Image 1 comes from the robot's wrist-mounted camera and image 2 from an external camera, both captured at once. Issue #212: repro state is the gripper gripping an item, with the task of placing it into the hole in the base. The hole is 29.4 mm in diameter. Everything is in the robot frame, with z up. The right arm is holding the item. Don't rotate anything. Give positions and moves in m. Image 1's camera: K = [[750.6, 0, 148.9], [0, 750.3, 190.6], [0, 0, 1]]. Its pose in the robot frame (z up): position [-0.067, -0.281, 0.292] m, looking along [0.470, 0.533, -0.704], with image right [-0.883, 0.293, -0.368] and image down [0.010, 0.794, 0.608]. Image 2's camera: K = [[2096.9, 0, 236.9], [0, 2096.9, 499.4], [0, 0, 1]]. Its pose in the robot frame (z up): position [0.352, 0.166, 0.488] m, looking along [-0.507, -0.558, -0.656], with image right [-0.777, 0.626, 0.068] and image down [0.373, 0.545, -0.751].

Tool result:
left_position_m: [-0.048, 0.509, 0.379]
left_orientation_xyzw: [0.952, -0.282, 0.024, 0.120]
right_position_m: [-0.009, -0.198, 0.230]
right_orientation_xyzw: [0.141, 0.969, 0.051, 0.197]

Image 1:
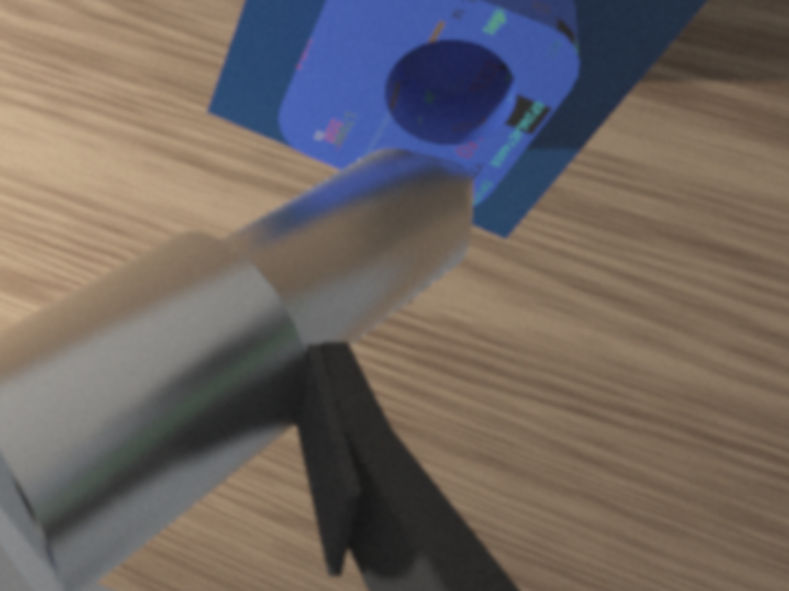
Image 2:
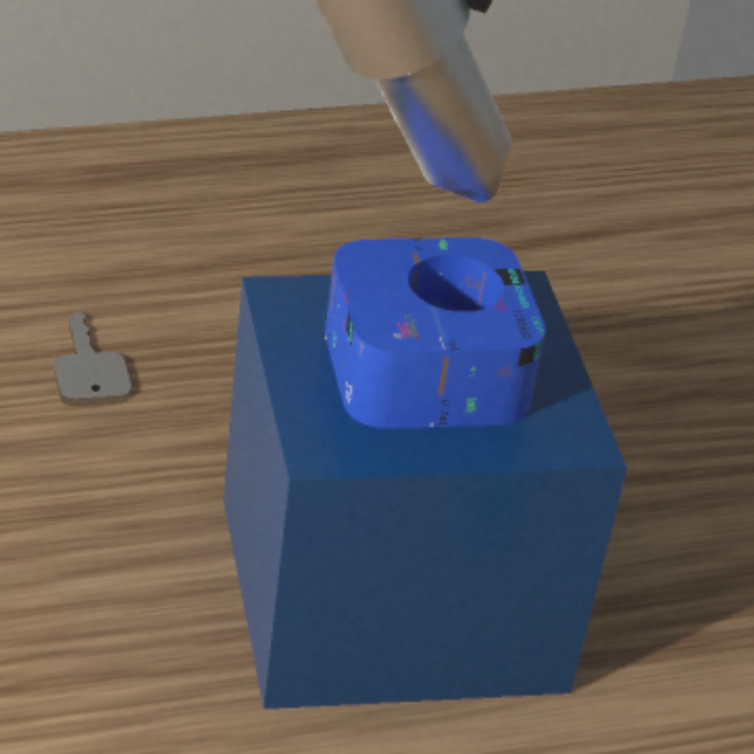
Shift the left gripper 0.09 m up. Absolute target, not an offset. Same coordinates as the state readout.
[-0.048, 0.509, 0.469]
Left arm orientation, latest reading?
[0.952, -0.282, 0.024, 0.120]
